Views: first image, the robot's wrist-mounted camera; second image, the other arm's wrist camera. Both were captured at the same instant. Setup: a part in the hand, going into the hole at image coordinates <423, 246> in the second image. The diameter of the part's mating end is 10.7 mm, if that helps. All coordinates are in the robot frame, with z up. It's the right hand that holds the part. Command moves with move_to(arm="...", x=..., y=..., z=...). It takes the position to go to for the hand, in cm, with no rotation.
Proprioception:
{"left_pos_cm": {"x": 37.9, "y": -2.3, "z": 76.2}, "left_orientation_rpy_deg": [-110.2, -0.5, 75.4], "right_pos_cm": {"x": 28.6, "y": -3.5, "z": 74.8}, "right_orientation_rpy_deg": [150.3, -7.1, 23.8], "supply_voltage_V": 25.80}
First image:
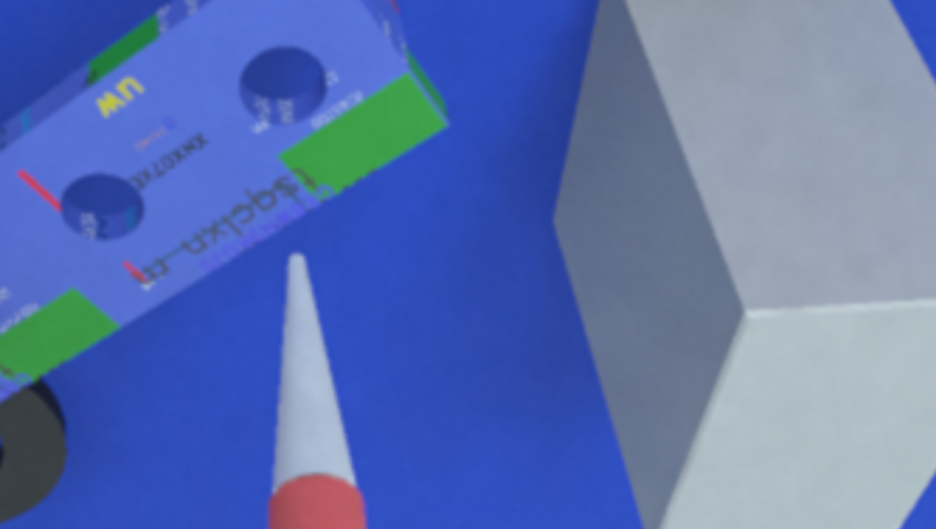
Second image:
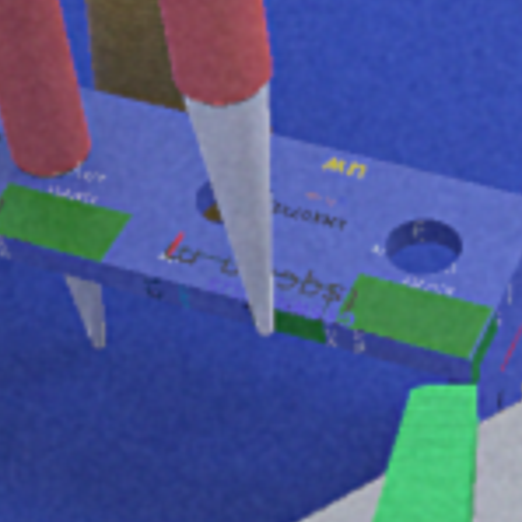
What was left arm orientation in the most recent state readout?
[-110.2, -0.5, 75.4]

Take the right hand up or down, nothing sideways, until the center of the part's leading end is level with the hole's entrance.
move_to(arm="right", x=28.6, y=-3.5, z=74.7)
